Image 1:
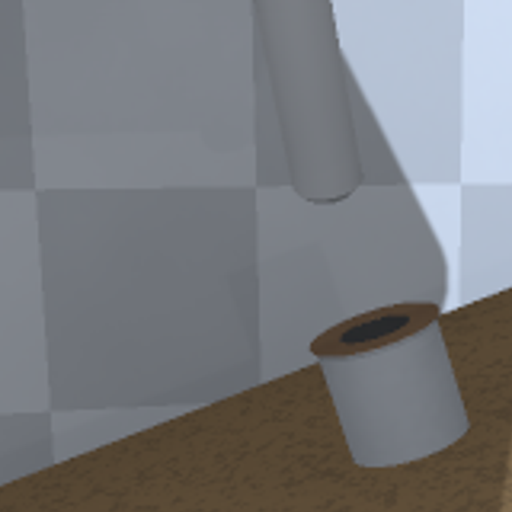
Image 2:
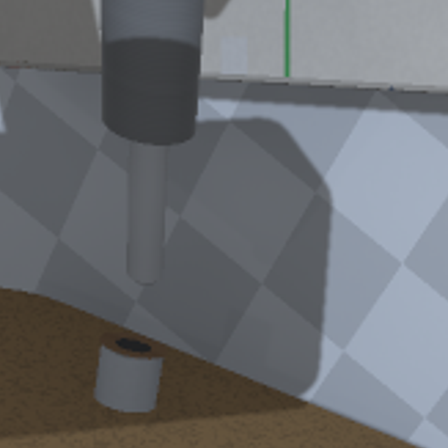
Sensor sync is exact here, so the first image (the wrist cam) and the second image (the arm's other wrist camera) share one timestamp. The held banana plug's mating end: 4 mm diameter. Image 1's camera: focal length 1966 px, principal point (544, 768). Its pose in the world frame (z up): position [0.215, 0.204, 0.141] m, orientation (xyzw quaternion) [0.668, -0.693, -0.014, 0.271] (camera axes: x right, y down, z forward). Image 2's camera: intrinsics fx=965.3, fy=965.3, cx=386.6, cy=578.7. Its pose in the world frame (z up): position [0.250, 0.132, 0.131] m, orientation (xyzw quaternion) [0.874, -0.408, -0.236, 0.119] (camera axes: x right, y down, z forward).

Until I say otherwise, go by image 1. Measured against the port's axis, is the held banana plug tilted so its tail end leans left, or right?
right

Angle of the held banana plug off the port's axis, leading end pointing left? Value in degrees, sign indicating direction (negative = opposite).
6.4

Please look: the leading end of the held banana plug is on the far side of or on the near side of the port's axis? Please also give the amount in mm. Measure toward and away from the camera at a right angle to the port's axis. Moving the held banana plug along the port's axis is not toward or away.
far side, 0.1 mm

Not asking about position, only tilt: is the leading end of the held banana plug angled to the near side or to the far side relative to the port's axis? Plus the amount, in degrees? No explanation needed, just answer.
far side, 16.8°

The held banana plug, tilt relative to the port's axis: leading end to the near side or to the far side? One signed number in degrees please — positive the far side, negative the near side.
16.8
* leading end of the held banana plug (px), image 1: (329, 190)
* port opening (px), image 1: (374, 329)
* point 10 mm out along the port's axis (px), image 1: (319, 159)
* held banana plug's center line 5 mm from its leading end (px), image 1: (313, 107)
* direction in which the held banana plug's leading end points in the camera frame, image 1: [0.10, 0.70, 0.71]
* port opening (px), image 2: (133, 345)
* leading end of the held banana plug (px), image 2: (144, 278)
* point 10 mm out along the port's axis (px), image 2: (146, 262)
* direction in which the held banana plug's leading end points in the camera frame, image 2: [-0.21, 0.65, 0.73]
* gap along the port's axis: 8.2 mm
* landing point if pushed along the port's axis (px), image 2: (133, 345)
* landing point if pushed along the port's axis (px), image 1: (374, 329)
